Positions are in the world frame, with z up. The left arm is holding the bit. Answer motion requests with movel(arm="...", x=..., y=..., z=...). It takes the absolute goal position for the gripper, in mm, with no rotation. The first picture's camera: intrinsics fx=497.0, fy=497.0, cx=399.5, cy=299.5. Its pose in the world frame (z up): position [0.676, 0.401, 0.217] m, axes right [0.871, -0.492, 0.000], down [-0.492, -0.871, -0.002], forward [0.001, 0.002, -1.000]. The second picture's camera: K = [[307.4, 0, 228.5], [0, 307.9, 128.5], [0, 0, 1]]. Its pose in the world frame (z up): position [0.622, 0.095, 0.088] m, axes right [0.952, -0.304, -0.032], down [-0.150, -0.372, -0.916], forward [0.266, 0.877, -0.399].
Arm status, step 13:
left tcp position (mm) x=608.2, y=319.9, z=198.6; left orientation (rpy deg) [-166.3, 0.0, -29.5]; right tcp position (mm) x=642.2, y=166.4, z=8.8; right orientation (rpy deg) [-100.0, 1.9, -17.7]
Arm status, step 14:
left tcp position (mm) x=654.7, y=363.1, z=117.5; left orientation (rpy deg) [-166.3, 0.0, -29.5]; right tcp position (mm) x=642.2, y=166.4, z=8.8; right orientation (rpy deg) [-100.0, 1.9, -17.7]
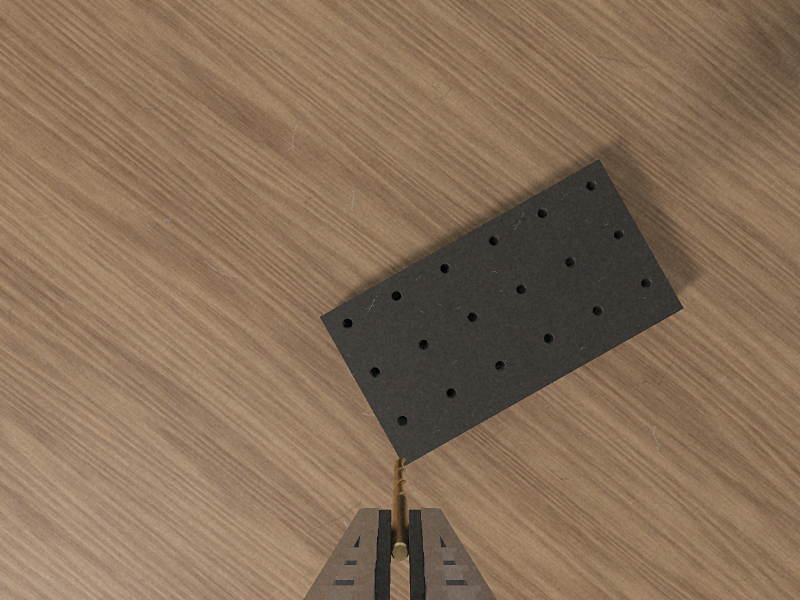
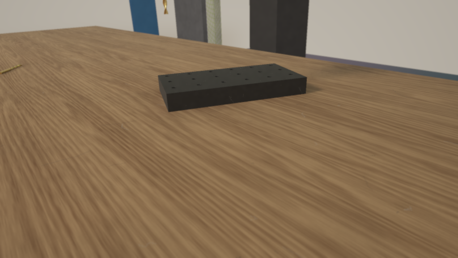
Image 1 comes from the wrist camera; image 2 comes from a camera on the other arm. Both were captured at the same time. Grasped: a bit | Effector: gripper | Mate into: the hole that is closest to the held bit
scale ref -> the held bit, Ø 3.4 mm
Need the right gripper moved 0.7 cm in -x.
movel(arm="right", x=635.2, y=166.4, z=8.8)
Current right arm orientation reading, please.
[-100.0, 1.9, -17.7]
